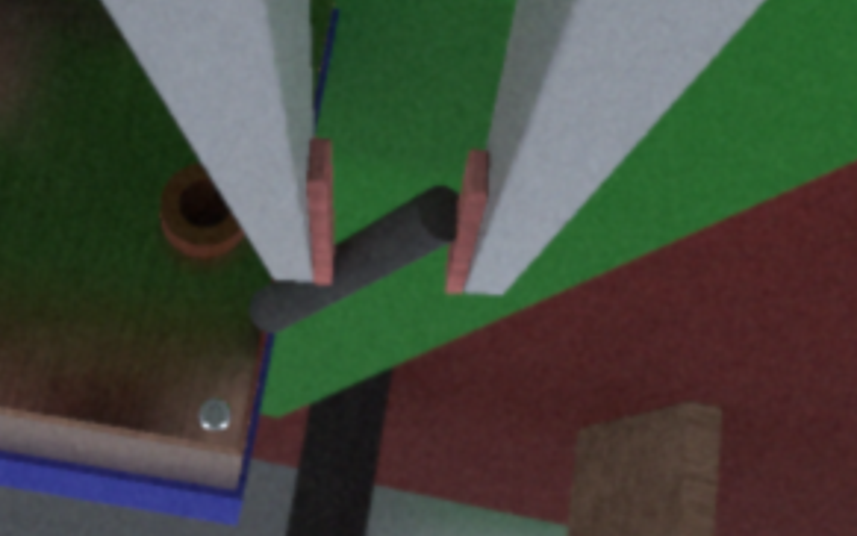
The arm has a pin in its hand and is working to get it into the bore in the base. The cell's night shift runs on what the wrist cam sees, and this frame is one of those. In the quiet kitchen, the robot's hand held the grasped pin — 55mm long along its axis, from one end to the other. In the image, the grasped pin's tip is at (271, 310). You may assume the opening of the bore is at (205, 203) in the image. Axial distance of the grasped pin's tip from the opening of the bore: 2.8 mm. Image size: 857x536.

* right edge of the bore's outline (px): (231, 205)
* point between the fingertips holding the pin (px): (389, 268)
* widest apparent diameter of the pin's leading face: 47 px
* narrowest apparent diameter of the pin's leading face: 42 px
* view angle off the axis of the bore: 19°
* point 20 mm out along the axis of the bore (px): (205, 160)
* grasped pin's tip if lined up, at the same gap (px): (205, 198)
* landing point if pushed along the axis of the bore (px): (270, 314)
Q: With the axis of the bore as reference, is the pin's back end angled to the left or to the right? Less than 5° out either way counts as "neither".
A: right
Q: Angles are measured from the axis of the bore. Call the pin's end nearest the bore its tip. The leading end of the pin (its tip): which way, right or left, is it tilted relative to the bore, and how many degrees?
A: Left, 20°
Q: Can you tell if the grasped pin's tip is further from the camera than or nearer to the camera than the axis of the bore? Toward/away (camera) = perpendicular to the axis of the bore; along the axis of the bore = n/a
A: nearer
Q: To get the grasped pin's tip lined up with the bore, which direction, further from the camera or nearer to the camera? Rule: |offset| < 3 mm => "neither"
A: further
